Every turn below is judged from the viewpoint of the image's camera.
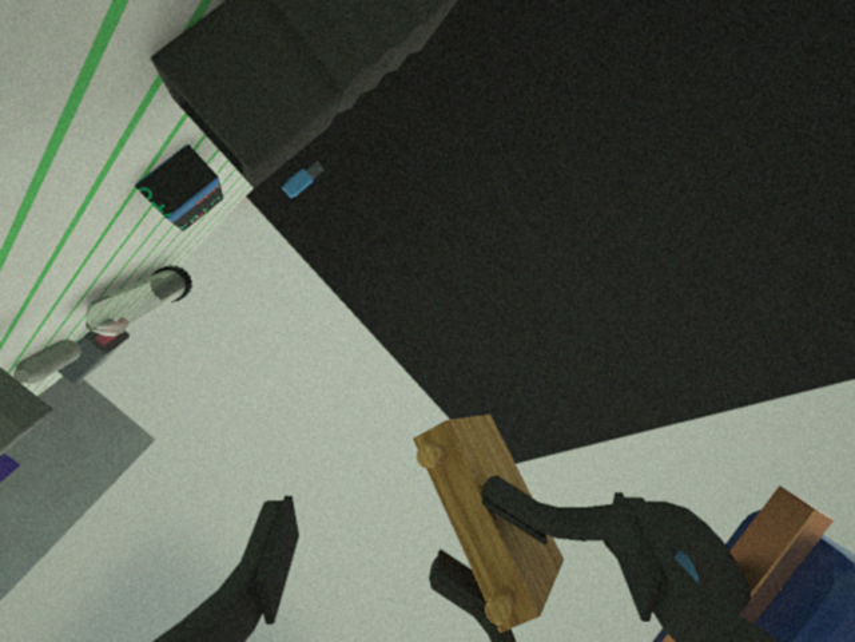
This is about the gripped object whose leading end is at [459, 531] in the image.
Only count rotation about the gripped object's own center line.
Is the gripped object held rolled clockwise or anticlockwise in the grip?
clockwise
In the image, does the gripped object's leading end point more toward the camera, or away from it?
toward
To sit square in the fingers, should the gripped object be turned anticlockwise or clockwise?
anticlockwise
